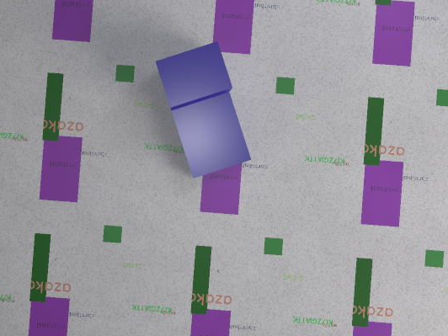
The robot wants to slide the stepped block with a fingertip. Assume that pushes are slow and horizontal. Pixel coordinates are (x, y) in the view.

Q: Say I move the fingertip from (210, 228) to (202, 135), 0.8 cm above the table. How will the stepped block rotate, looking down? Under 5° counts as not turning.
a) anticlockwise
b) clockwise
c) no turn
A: c
